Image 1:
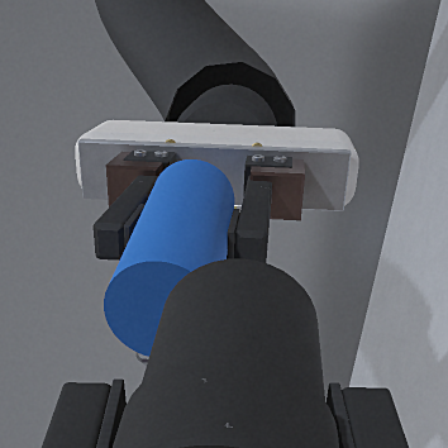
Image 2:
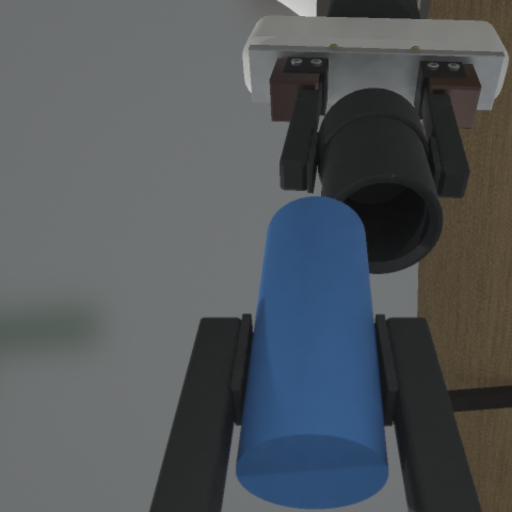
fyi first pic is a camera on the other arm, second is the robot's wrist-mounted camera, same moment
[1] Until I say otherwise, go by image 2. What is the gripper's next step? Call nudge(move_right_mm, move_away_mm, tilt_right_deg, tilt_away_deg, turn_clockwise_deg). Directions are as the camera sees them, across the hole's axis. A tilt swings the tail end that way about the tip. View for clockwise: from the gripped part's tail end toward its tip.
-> nudge(18.1, 3.8, 0, 0, 0)

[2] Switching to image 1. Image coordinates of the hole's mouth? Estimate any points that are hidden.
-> (239, 328)

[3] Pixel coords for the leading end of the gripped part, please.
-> (160, 312)

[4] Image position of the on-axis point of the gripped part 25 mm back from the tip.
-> (175, 262)

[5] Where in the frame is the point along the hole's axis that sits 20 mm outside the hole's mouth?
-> (243, 282)

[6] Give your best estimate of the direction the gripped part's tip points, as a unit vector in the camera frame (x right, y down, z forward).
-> [-0.08, 0.59, -0.80]

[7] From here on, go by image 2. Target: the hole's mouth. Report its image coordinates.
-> (382, 229)

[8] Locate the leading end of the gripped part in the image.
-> (315, 239)

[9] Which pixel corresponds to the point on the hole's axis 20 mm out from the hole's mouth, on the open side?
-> (388, 276)

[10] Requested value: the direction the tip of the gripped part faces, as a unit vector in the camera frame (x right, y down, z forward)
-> [0.02, -0.70, 0.71]

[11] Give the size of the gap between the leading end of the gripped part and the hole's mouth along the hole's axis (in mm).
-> 7.4

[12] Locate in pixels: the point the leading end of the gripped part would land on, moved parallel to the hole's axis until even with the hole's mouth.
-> (316, 222)

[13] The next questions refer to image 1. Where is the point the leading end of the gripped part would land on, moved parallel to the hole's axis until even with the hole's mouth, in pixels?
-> (154, 330)
